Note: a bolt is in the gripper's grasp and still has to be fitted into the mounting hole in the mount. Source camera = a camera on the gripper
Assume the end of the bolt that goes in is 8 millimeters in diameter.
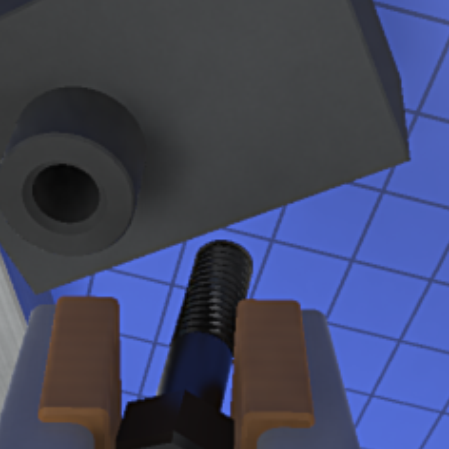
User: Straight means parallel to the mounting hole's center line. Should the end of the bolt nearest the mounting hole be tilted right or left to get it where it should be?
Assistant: left
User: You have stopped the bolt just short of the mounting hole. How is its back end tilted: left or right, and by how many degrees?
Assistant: Left, 5°
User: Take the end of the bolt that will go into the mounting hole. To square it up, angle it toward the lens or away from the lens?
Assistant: Away from the lens
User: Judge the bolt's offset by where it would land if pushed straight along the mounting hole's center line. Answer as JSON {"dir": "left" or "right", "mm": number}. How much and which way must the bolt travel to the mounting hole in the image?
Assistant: {"dir": "left", "mm": 22.3}
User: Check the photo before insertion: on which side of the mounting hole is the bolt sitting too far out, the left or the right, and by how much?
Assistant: The right, 22.3 mm
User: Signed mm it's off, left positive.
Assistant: -22.3 mm
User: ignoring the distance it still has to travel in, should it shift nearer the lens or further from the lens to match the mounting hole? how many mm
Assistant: nearer the lens, 2.0 mm
